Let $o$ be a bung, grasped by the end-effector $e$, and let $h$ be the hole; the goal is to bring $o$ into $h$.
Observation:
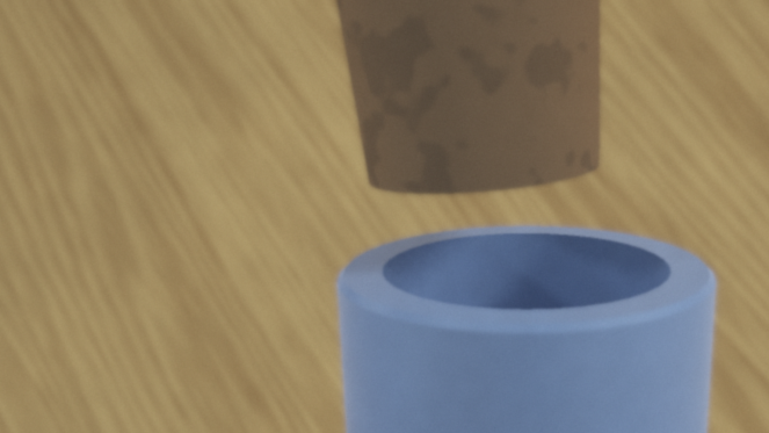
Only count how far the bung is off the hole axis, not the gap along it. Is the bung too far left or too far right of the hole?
left
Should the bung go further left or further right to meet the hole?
right
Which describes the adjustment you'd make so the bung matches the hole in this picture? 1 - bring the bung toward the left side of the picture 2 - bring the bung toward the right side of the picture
2
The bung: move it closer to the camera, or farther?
Closer
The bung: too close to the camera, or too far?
Too far
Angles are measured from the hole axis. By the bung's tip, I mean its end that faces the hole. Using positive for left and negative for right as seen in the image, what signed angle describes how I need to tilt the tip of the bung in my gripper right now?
4.2°
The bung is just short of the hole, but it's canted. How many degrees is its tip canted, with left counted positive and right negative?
-4.2°
